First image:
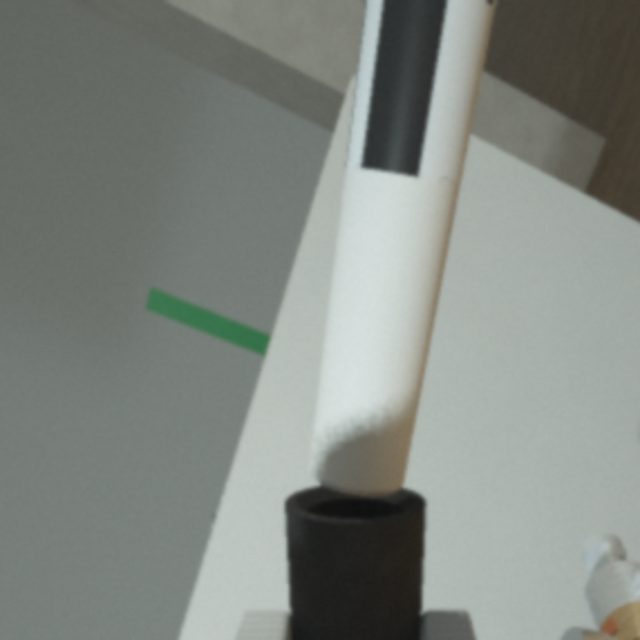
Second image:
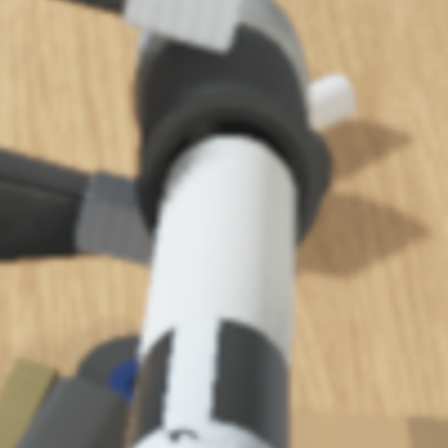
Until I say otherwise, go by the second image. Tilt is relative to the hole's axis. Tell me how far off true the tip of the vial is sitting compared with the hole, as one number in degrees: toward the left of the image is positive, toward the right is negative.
-4.3°
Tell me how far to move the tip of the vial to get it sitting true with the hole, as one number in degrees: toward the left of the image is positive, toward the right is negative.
4.3°
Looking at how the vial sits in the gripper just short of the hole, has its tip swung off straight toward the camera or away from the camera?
Its tip has swung 8.0° toward the camera.
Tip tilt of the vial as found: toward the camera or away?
As found, the tip is tilted 8.0° toward the camera.
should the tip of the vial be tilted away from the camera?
yes
